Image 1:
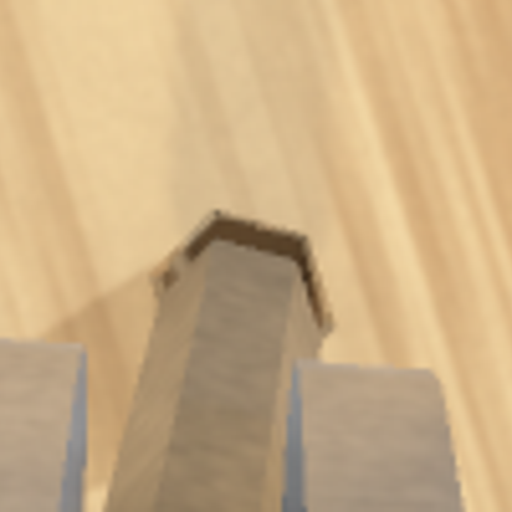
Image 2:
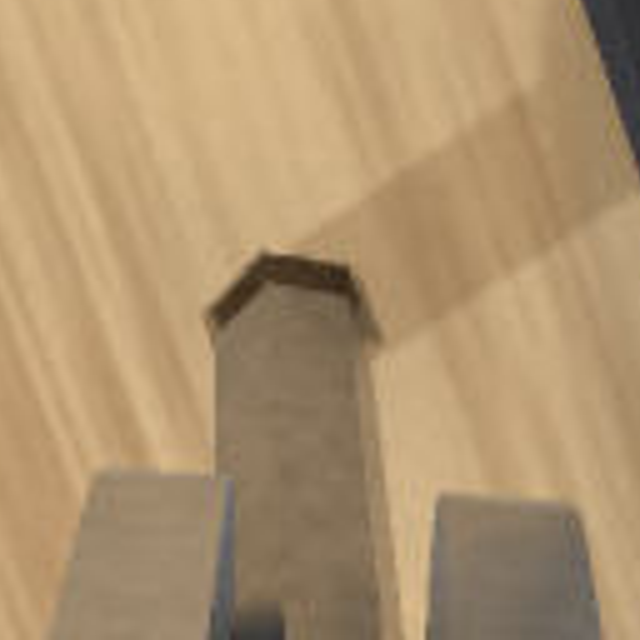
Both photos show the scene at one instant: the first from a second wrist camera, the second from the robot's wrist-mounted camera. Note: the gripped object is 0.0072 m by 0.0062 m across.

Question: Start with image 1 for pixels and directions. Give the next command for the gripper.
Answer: It's lined up and straight, so slide it straight in.
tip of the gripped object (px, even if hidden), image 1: x=241, y=314
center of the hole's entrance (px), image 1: x=242, y=302
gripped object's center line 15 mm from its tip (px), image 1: x=209, y=484
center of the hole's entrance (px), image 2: x=293, y=329
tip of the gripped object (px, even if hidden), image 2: x=292, y=347
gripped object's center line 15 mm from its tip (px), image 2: x=306, y=565
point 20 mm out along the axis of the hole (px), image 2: x=314, y=628
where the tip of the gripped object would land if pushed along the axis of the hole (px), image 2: x=291, y=330
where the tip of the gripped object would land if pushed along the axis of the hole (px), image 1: x=244, y=301
